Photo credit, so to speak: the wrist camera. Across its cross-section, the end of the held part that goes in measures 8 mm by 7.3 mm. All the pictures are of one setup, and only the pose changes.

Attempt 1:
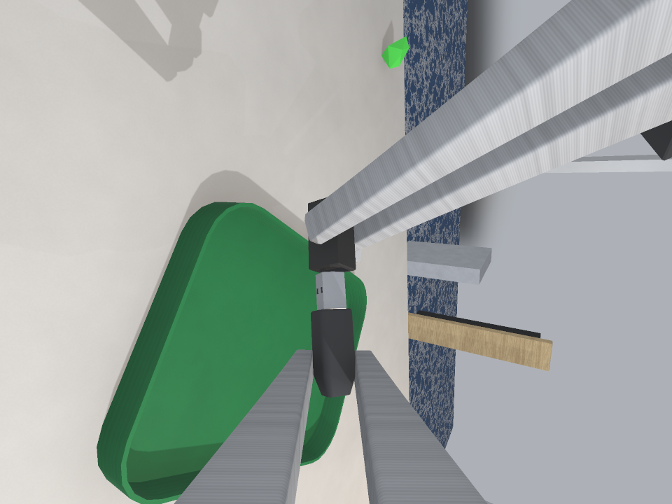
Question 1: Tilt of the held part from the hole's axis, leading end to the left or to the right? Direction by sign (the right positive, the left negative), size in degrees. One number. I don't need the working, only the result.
-2
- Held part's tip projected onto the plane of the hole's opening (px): (328, 269)
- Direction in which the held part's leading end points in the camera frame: [-0.06, -0.98, 0.21]
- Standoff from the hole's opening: 1.2 mm

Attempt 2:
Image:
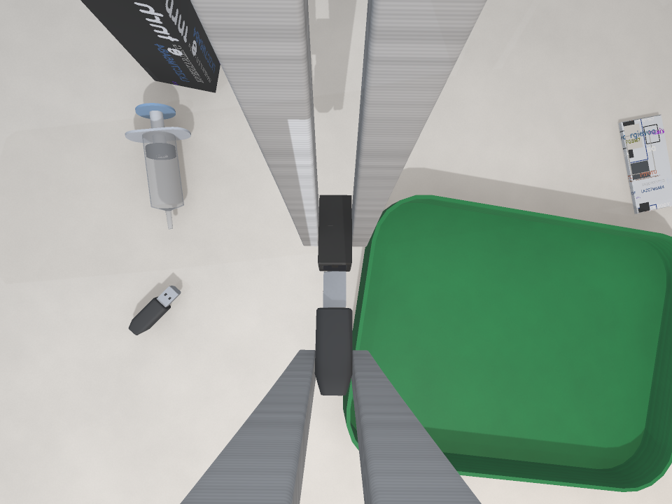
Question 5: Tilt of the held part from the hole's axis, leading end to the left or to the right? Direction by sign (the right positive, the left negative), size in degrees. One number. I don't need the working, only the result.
0
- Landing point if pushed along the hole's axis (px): (334, 268)
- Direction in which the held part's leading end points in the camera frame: [0.01, -0.96, 0.26]
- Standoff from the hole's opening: 1.8 mm

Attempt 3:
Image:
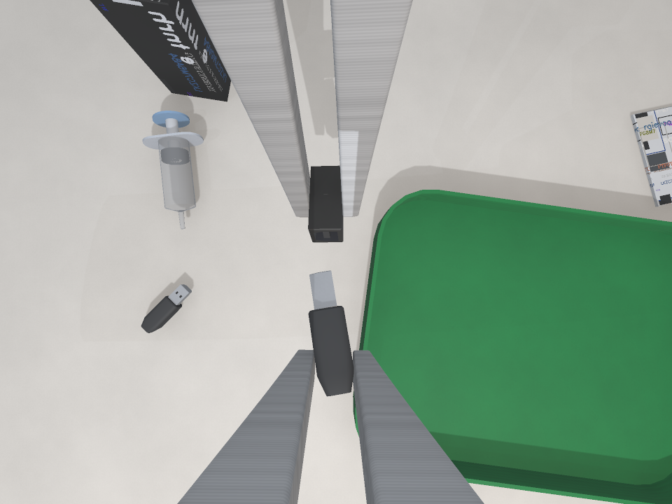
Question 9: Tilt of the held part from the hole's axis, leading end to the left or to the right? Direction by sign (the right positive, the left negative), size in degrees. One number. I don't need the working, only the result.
-10
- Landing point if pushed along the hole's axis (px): (321, 240)
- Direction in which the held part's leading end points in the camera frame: [-0.16, -0.95, 0.28]
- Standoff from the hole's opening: 12.4 mm

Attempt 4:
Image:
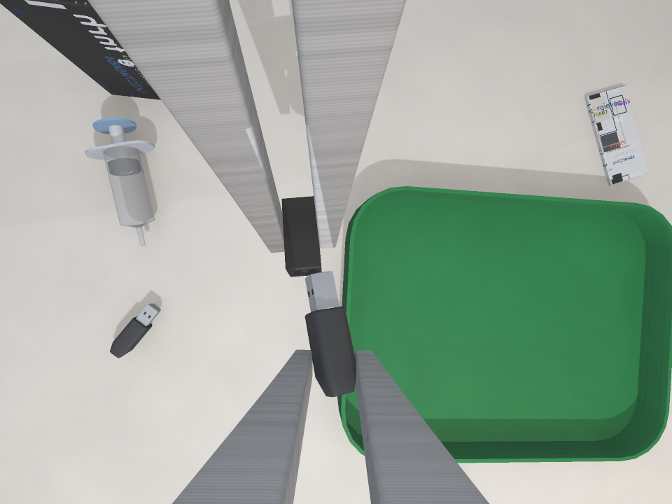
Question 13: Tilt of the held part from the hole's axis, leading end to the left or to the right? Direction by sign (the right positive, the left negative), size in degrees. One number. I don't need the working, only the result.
-6
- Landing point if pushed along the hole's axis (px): (317, 273)
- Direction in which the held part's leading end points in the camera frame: [-0.19, -0.95, 0.24]
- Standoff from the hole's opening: 0.6 mm

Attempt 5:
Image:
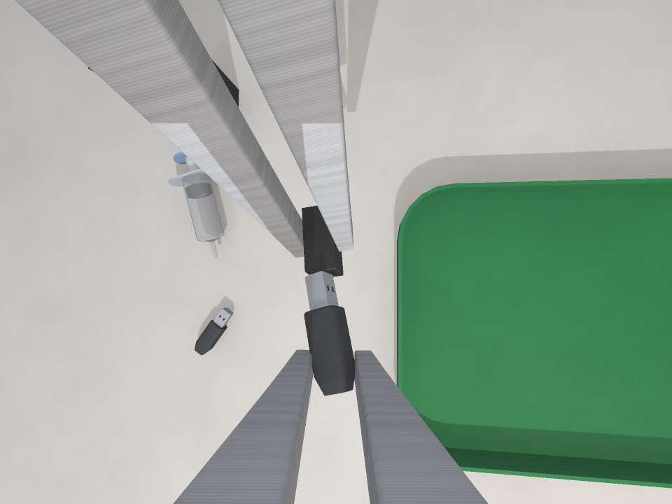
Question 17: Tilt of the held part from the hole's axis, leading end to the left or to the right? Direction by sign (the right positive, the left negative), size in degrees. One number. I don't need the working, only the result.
-6
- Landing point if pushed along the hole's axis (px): (317, 271)
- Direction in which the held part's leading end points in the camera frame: [-0.18, -0.93, 0.32]
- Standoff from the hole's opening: 1.2 mm
